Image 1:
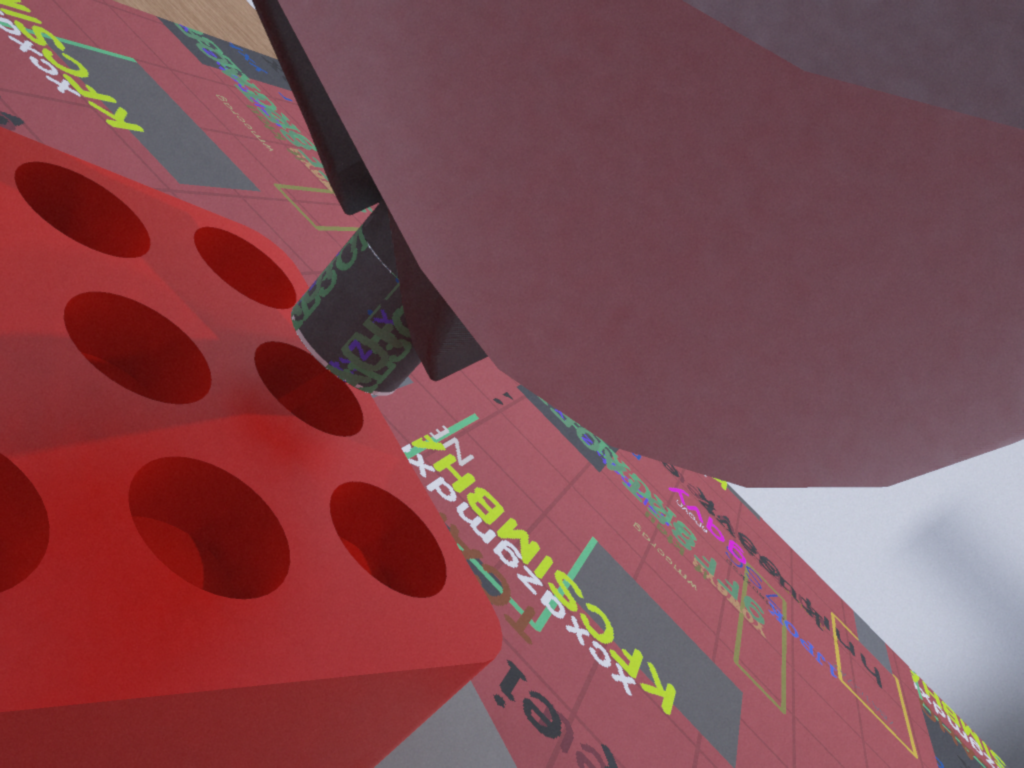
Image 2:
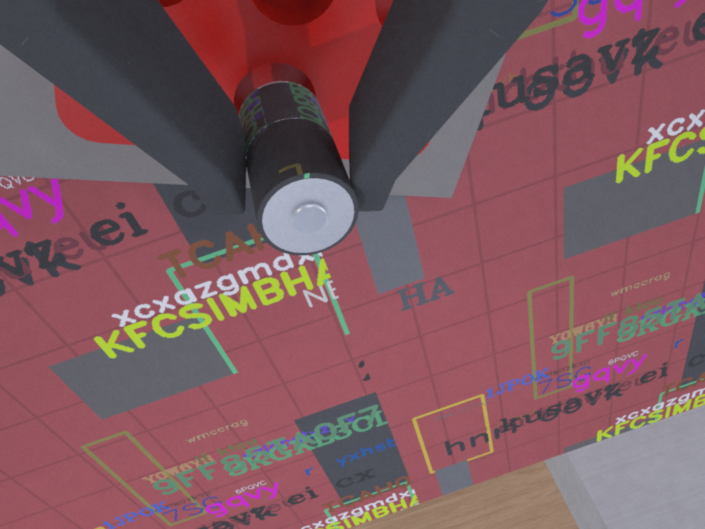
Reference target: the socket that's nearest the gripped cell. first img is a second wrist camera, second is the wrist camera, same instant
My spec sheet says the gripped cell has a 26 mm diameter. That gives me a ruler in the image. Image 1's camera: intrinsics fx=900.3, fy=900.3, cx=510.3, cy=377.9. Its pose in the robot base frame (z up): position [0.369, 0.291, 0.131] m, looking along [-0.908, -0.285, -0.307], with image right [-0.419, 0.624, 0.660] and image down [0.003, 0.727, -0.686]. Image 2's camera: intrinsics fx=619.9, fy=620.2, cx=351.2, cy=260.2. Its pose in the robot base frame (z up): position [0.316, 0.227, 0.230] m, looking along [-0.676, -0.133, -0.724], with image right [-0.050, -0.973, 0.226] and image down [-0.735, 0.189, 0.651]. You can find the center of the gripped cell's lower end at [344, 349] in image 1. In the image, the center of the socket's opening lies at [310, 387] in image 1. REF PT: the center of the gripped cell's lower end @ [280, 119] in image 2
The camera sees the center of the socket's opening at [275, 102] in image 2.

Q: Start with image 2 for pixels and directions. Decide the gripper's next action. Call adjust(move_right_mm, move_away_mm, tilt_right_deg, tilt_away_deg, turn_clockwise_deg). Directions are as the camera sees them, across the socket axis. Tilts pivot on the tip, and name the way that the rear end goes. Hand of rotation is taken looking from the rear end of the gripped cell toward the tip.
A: adjust(0.0, -0.2, 0, 0, 0)
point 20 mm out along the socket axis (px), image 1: [370, 318]
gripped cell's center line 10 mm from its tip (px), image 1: [375, 314]
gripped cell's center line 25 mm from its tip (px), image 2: [293, 163]
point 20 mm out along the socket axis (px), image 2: [284, 133]
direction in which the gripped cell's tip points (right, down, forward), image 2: [-0.23, -0.65, 0.72]
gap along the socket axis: 11.3 mm
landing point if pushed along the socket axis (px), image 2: [275, 102]
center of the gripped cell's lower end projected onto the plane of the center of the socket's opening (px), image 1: [311, 387]
